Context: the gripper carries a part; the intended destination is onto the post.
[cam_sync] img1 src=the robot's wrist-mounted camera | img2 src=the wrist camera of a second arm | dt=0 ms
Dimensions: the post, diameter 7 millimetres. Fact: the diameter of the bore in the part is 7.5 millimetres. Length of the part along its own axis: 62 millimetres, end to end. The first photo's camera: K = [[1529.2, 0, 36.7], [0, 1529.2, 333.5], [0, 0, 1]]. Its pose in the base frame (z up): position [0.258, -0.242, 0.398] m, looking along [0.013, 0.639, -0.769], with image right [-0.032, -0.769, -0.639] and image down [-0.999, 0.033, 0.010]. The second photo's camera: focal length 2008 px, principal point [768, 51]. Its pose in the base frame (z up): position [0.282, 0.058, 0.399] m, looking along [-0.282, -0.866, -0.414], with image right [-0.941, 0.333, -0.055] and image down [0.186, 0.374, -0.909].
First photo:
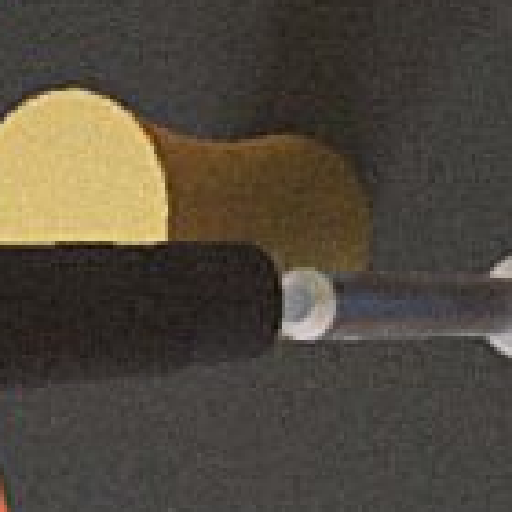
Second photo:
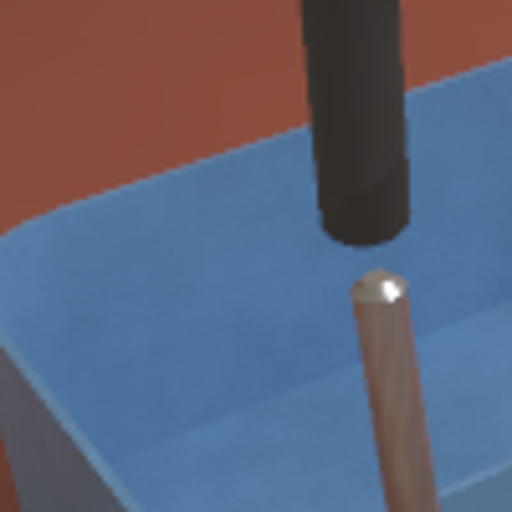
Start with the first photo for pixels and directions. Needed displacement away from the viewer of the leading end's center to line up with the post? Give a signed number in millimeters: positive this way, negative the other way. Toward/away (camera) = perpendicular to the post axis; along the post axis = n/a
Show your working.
The first photo: leading end at [244, 301], post at [294, 304]
The second photo: leading end at [365, 217], post at [376, 277]
Let g be the gap along the axis, d the offset away from the first photo's camera, and s the offset downward in the first photo
s ≈ -0.2 mm
In the first photo it looks 4.5 mm out along the axis: 0.5 g + 0.86 d = 4.5
In the second photo it looks 7.7 mm out along the axis: 0.87 g - 0.49 d + 0.02 s = 7.7
Solving: g = 8.9 mm, d = 0.1 mm
Answer: -0.1

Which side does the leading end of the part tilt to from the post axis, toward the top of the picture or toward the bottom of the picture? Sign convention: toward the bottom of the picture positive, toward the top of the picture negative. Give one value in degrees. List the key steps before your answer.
Leading end at [244, 301]
20 mm back along its center line: [61, 312]
If it were straight, that would be at [112, 300]
The difference has a component of 12.9 px toward the bottom of the picture
At about 12.16 px/mm, that's 12.9 / 12.16 = 1.1 mm
Its tail end leans asin(1.1 / 20) = 3° that way, so its leading end points toward the top of the picture
Answer: -3

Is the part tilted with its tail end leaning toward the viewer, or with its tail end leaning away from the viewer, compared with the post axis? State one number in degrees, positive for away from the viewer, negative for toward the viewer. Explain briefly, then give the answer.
Leading end at [244, 301]
20 mm back along its center line: [61, 312]
If it were straight, that would be at [112, 300]
The difference has a component of 57.6 px away from the viewer
At about 9.61 px/mm, that's 57.6 / 9.61 = 6.0 mm
Its tail end leans asin(6.0 / 20) = 17° that way, so its leading end points toward the viewer
Answer: 17

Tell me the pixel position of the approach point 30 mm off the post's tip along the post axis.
[104, 302]

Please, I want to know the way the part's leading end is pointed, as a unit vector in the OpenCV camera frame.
[0.84, -0.06, 0.54]

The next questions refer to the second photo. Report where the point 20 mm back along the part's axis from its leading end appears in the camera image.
[357, 97]

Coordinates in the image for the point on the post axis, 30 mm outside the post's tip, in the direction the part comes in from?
[342, 63]

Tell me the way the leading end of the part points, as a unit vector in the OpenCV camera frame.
[-0.08, 0.76, 0.65]

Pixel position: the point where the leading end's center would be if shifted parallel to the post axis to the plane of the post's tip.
[375, 277]

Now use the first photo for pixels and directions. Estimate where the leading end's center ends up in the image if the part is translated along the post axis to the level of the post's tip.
[294, 302]

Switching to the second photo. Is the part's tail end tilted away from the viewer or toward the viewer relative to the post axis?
Toward

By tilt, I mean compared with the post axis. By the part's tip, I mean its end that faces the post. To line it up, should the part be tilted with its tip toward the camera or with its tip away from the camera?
Tilt it 17° with its tip toward the camera.
